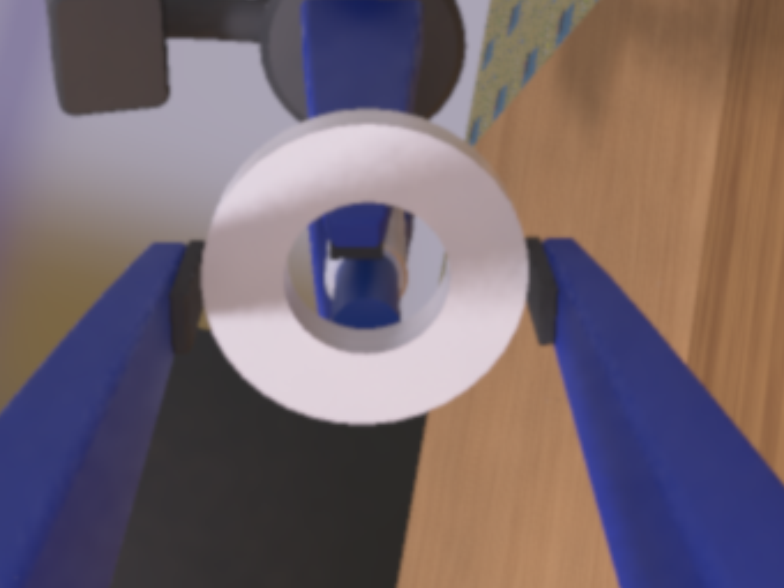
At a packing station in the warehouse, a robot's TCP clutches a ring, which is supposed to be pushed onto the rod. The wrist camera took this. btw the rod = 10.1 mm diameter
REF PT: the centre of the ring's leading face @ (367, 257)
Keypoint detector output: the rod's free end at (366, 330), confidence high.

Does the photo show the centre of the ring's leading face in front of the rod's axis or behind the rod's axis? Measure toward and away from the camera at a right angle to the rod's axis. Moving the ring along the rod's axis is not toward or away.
In front

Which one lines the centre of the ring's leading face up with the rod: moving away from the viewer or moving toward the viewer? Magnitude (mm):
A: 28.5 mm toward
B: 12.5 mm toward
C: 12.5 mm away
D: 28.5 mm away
C

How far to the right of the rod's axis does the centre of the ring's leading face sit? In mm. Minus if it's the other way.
0.1
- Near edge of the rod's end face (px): (366, 298)
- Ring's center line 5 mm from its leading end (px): (367, 272)
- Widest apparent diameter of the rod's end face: 71 px
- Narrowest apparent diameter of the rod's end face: 63 px
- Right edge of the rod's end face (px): (401, 330)
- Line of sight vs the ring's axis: 23.3 degrees
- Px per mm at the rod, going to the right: 7.0
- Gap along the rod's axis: 3.0 mm
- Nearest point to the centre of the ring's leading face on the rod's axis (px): (366, 340)
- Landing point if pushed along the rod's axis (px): (367, 249)
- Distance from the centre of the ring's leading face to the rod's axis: 12.5 mm
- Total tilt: 0.3 degrees
